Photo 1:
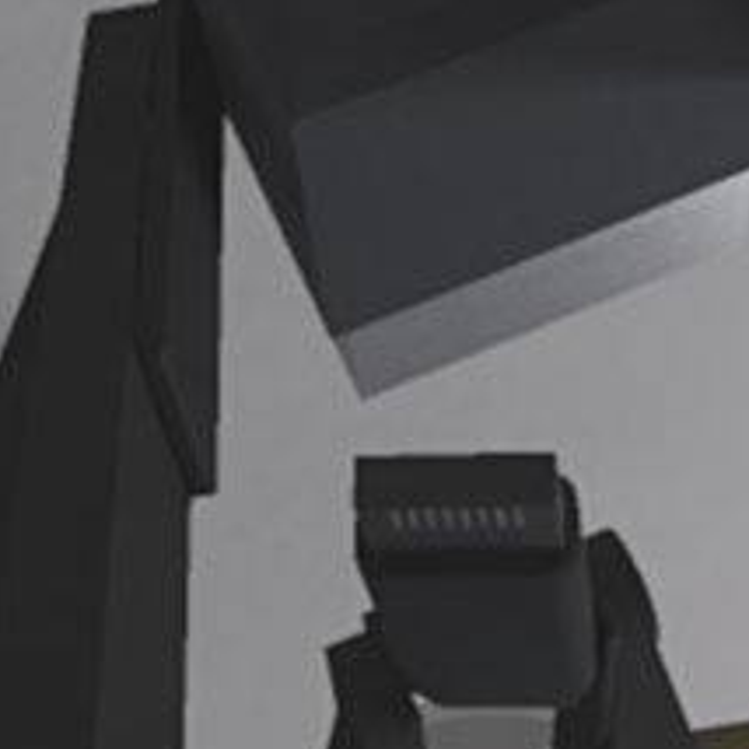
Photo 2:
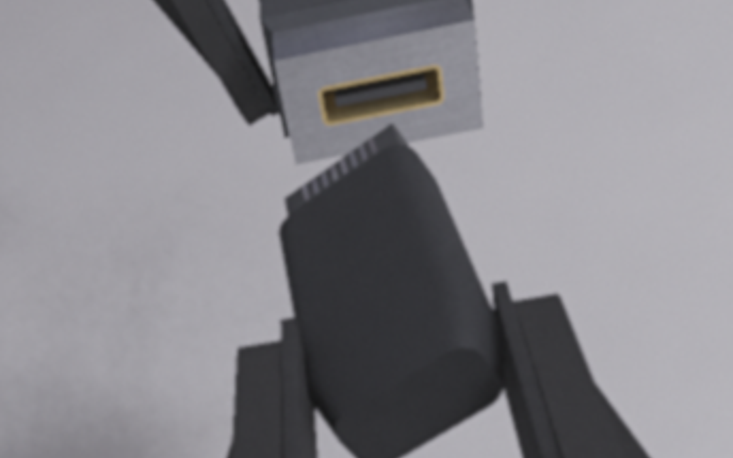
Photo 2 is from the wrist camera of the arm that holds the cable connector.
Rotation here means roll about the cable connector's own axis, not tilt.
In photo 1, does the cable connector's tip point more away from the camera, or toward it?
Toward
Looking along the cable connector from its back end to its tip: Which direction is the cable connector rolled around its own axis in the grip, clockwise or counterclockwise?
Counterclockwise
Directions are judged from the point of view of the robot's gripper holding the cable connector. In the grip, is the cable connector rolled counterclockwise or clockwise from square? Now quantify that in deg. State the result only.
Counterclockwise, 25°
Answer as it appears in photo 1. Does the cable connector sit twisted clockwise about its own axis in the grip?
Yes
